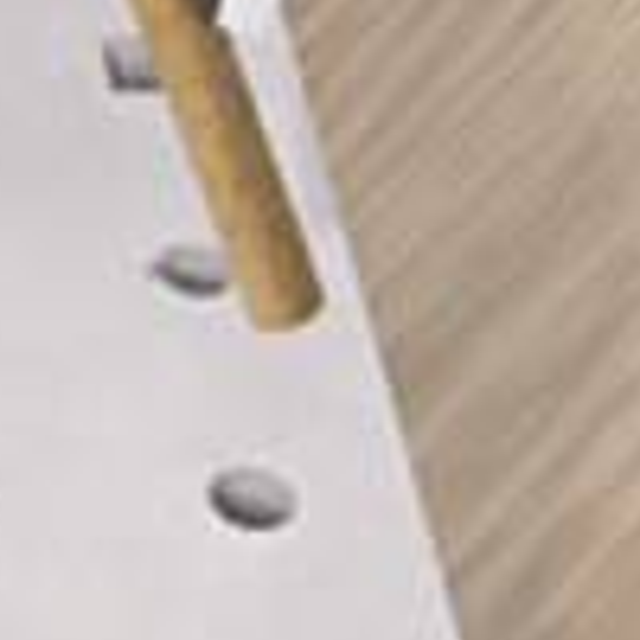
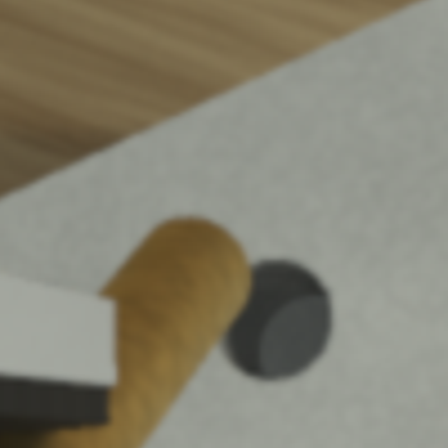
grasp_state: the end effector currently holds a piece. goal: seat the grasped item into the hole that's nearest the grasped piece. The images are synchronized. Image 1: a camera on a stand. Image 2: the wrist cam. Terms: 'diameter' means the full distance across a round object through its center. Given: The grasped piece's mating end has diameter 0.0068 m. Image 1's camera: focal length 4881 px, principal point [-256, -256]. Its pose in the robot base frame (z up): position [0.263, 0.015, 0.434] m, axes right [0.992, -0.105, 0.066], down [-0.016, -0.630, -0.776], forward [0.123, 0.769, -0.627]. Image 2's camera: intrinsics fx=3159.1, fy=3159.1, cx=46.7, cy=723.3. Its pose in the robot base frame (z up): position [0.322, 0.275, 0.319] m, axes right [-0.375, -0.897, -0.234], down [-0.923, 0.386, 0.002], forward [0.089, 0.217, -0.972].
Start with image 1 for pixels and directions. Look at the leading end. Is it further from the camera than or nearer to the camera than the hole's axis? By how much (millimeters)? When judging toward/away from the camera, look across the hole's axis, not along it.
further, 0.8 mm

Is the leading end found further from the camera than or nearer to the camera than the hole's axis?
further

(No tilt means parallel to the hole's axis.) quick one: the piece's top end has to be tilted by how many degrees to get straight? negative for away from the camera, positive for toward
+7°

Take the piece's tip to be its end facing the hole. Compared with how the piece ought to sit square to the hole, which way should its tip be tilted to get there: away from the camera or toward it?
Away from the camera

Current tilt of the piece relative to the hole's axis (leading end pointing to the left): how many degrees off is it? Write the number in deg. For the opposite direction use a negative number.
-26

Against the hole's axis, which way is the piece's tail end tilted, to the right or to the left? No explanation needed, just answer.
left
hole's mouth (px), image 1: [252, 496]
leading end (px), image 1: [287, 308]
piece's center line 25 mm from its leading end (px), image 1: [197, 66]
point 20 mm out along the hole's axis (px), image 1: [283, 335]
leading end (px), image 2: [192, 273]
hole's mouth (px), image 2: [271, 319]
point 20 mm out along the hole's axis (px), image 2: [214, 276]
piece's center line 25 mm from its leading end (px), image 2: [67, 436]
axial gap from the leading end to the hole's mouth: 22.4 mm
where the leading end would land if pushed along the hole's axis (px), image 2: [259, 321]
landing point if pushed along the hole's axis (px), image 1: [253, 489]

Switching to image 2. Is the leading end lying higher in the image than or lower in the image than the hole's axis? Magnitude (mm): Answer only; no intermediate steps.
lower, 0.1 mm
